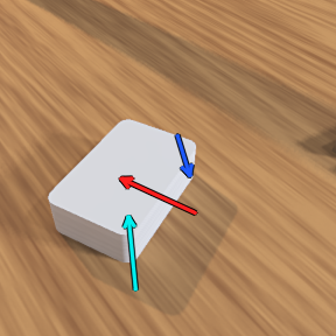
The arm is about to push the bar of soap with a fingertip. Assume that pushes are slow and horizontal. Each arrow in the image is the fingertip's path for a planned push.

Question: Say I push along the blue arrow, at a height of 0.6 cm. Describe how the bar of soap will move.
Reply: It slides, and turns clockwise by about 30° (seen from above).
